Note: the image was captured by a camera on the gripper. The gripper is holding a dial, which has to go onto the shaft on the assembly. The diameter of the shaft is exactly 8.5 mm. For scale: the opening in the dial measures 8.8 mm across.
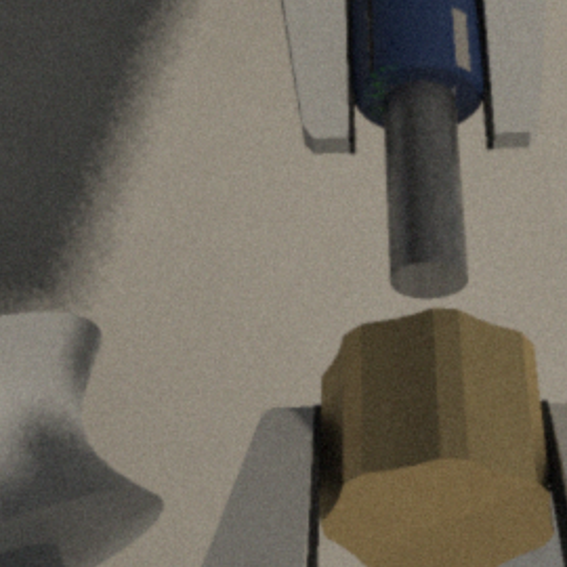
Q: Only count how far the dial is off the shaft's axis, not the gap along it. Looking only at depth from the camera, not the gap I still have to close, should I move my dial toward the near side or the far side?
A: Toward the near side.
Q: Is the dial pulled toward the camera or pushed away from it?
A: pushed
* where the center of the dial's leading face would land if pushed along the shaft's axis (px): (427, 290)
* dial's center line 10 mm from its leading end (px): (436, 456)
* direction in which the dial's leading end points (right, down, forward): [0.01, -0.69, 0.73]
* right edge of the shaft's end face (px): (468, 279)
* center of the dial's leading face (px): (431, 371)
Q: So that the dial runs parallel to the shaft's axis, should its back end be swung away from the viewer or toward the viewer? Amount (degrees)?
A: 9.5° away
